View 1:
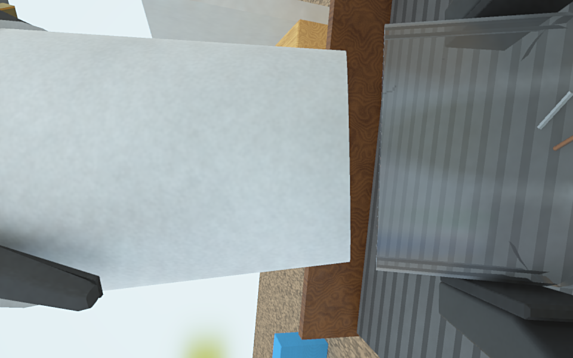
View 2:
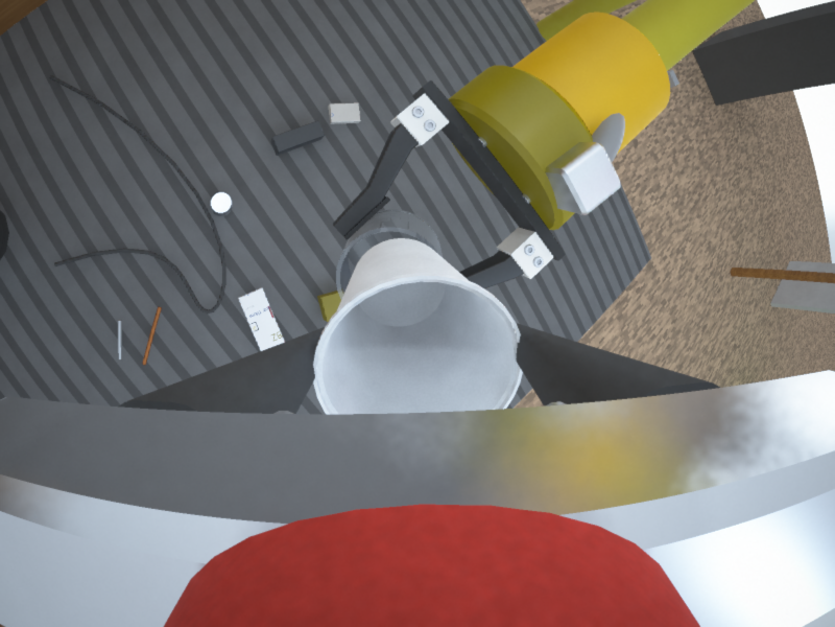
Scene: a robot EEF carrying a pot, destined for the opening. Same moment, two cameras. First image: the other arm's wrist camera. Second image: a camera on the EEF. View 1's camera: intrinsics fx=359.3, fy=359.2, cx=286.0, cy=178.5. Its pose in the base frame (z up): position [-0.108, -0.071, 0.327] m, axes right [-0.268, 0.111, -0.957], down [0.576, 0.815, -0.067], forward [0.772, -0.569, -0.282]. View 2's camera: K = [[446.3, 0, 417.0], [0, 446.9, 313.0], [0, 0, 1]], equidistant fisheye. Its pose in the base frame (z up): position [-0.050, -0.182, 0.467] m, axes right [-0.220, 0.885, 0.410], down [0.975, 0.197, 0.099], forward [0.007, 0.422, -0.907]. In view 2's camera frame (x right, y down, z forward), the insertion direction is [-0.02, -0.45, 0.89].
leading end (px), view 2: (400, 284)
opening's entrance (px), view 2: (390, 280)
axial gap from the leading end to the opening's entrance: 6.3 mm

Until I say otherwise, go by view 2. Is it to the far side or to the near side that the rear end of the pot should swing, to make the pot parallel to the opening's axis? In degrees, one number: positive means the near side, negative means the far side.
-1.0
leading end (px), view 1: (347, 157)
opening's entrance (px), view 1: (380, 150)

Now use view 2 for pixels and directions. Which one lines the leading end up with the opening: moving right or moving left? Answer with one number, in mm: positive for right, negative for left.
-4.1

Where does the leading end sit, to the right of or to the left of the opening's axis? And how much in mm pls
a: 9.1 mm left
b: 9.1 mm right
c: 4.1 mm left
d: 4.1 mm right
d
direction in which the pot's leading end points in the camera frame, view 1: [0.99, -0.02, -0.15]
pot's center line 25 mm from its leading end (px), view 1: (225, 161)

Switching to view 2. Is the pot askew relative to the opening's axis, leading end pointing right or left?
left

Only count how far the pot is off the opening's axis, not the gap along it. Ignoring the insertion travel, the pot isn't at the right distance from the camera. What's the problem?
It's too close to the camera.

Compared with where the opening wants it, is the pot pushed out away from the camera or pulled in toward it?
Pulled in
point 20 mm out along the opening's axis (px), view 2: (388, 300)
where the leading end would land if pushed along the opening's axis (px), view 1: (379, 158)
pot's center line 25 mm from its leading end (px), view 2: (406, 310)
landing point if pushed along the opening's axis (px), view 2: (400, 279)

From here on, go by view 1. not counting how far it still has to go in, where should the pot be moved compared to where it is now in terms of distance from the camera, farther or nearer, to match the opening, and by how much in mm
farther, 4.0 mm

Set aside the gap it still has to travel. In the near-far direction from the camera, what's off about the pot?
It's too near the camera.
